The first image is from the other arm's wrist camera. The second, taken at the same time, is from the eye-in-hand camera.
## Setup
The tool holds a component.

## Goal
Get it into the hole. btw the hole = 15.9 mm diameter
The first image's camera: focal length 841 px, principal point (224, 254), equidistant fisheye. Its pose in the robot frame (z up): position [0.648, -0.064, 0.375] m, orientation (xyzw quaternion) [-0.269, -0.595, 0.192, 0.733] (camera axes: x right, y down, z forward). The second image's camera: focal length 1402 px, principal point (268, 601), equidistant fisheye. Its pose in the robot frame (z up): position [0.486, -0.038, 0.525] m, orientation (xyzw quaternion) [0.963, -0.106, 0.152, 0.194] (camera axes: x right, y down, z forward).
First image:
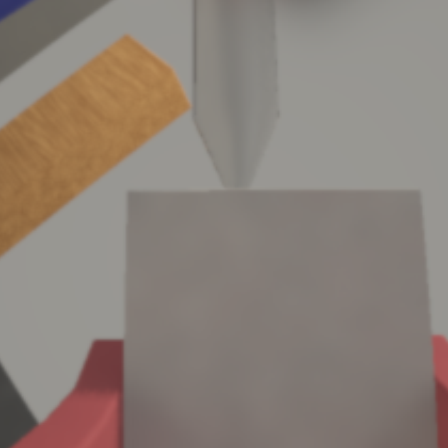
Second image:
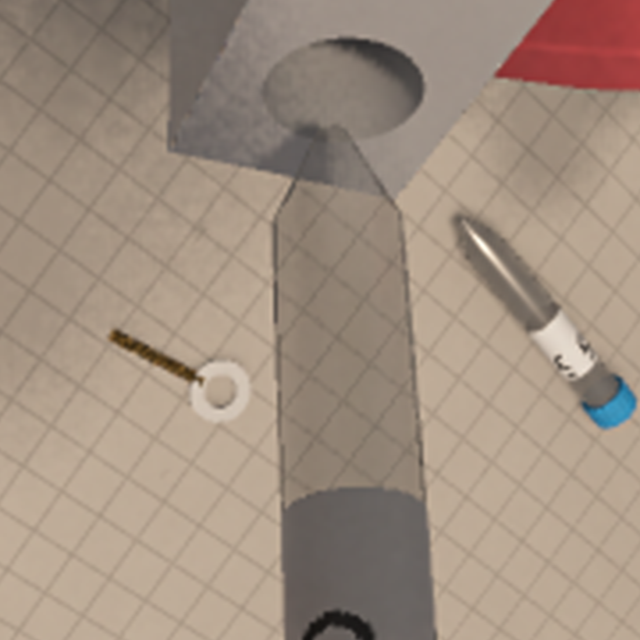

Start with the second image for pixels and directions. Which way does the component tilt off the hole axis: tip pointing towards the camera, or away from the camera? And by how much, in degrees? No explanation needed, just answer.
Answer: 0°
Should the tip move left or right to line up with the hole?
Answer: Right
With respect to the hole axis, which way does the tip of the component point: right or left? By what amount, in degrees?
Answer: 0°
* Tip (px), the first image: (237, 191)
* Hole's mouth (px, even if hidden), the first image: (248, 221)
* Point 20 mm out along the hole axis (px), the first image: (245, 88)
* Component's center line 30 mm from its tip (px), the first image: (233, 5)
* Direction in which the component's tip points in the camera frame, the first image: [0.01, 0.96, -0.28]
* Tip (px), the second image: (331, 134)
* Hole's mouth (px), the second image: (343, 92)
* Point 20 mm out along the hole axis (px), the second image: (355, 258)
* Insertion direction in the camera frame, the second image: [-0.02, -0.94, 0.34]
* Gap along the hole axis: 5 mm
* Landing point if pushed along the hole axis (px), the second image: (329, 98)
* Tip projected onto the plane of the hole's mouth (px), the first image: (237, 223)
